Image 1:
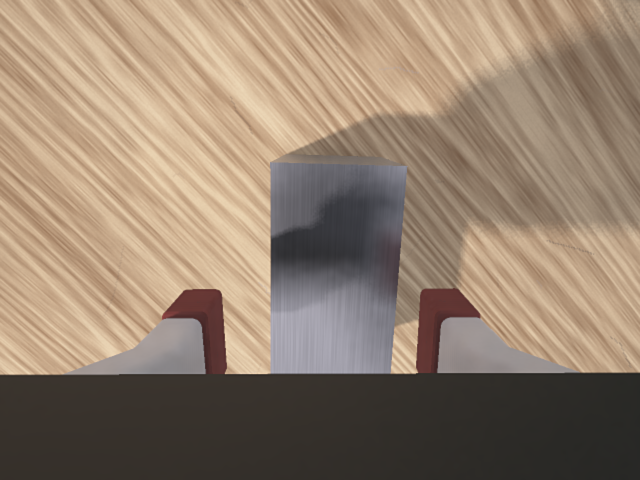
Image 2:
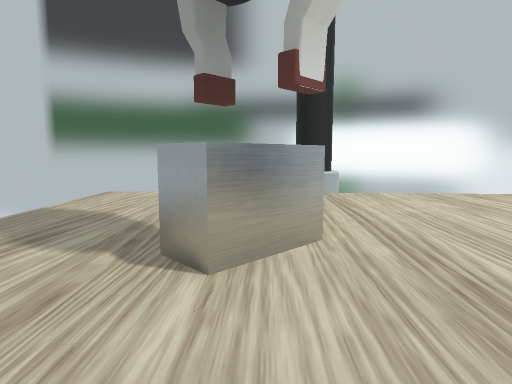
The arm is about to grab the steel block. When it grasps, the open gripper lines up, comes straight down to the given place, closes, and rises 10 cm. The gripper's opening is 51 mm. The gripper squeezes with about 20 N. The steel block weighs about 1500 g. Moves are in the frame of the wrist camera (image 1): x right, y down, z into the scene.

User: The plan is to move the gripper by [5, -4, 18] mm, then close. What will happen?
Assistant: The fingers miss it, and close on air.

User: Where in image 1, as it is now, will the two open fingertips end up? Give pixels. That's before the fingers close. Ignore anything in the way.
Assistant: [253, 304] and [419, 304]

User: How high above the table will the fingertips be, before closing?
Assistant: 61 mm

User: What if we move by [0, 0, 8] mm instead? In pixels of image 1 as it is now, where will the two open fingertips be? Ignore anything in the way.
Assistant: [231, 324] and [411, 324]

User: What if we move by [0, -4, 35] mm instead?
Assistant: [248, 297] and [393, 296]

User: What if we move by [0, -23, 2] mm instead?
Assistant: [227, 244] and [415, 243]

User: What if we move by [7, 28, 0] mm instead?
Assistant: [252, 436] and [444, 436]

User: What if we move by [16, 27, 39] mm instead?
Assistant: [294, 380] and [435, 379]

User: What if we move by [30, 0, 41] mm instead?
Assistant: [332, 305] and [471, 305]

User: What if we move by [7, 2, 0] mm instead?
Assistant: [250, 337] and [443, 337]
